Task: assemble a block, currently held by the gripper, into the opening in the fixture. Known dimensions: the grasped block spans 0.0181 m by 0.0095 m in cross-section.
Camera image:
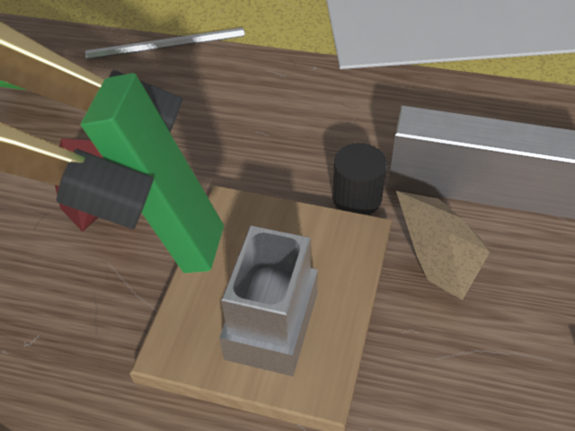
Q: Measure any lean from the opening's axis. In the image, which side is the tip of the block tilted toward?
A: Right
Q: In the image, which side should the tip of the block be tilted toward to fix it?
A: Left
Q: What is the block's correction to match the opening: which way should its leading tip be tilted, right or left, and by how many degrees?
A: Left, 16 degrees
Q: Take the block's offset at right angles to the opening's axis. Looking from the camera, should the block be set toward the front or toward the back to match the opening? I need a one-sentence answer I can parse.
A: It should be set toward the front.
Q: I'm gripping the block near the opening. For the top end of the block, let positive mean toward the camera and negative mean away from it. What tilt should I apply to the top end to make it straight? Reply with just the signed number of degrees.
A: 9
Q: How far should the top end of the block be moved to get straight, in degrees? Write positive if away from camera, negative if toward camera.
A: -9°
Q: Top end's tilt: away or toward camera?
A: away
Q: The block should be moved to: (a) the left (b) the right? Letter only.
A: b
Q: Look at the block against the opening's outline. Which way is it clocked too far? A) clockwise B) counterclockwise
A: B
